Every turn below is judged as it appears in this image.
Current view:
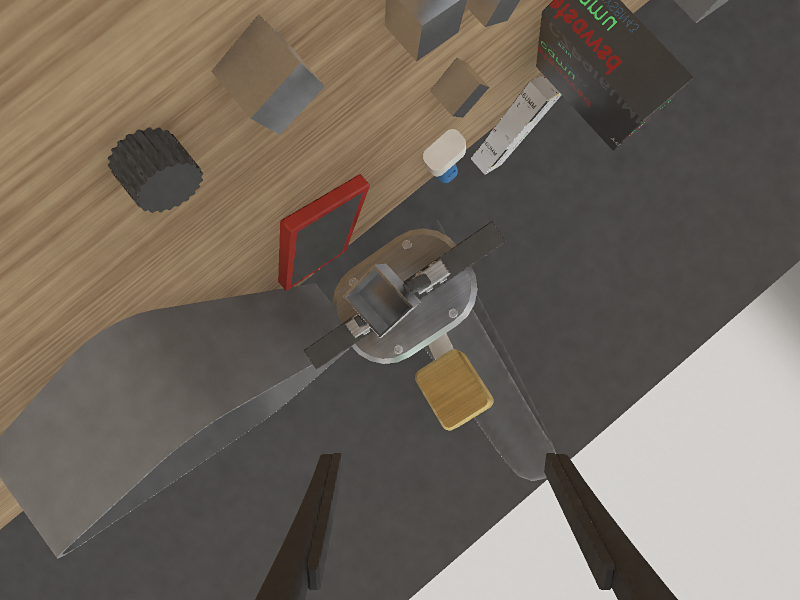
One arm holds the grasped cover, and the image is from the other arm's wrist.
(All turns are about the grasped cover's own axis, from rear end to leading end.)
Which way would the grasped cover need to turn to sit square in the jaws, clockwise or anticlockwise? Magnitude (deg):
Clockwise, 9°
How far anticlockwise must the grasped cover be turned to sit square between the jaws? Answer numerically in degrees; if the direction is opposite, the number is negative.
-9
